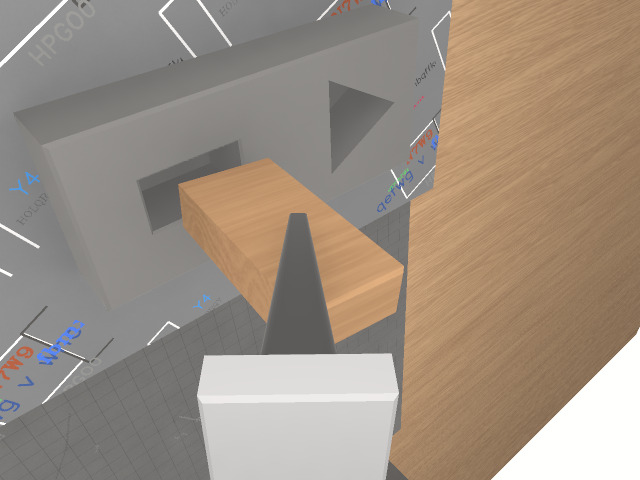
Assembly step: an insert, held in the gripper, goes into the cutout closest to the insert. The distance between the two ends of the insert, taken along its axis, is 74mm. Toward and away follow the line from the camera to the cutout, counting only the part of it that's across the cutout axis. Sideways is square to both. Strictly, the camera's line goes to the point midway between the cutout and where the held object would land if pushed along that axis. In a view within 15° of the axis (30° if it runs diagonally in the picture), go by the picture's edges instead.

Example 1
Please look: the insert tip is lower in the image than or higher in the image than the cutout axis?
higher
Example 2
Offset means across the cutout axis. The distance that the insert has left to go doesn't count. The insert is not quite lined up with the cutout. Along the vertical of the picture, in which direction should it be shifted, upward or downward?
Downward
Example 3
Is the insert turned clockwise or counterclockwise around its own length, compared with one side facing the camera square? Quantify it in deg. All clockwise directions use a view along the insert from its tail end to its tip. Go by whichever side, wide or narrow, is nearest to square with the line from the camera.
clockwise, 35.1°
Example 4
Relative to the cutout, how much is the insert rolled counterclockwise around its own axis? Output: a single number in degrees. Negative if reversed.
-5.2
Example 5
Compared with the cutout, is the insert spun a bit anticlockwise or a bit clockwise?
clockwise
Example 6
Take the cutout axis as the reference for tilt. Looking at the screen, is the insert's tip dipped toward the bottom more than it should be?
No
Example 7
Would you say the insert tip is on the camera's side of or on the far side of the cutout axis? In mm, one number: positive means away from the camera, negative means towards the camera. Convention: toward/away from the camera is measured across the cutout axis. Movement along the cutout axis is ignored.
5.1
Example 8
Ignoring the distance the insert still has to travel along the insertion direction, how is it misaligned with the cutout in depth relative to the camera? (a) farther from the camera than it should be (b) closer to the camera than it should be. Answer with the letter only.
a
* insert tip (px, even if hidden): (224, 190)
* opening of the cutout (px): (197, 186)
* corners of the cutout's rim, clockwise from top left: (139, 181), (239, 141), (246, 190), (154, 232)
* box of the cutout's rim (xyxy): [139, 141, 246, 232]
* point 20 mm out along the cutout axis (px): (226, 211)
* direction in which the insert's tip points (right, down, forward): [-0.59, -0.51, 0.63]
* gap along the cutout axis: 6.7 mm
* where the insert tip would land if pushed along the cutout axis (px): (215, 182)
